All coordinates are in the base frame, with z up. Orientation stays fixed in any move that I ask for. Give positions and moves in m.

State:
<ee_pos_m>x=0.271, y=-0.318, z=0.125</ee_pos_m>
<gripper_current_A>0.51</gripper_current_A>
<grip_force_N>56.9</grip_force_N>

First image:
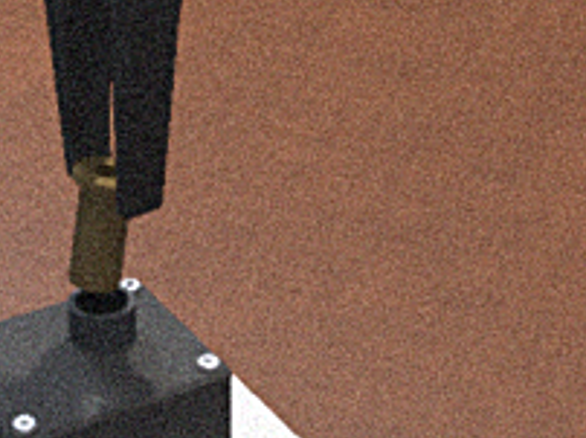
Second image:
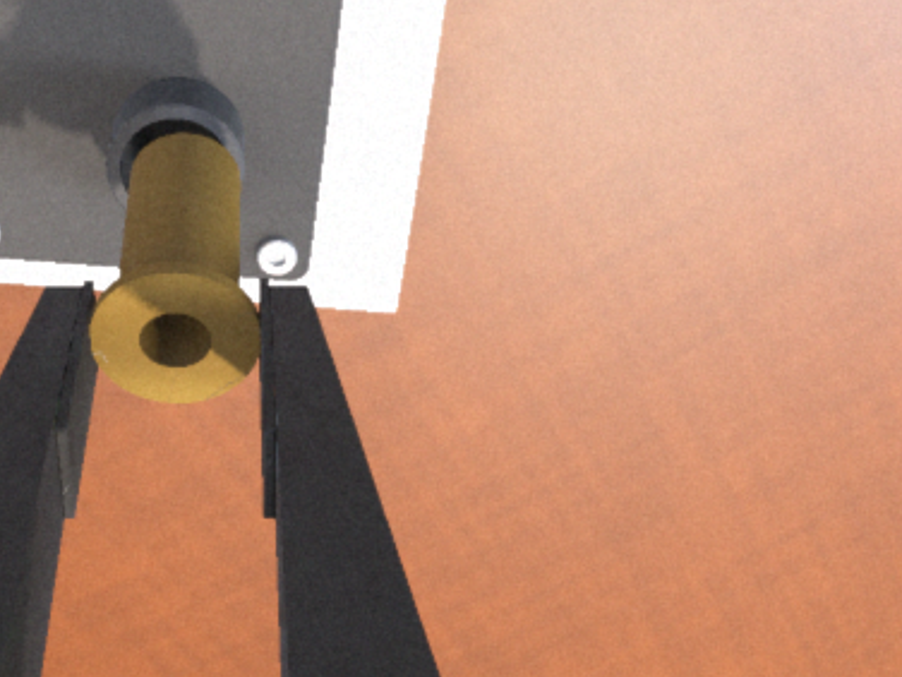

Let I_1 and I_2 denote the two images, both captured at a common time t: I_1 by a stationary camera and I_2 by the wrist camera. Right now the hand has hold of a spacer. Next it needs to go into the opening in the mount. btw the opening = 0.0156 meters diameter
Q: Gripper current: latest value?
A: 0.51 A

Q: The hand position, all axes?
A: x=0.271, y=-0.318, z=0.125
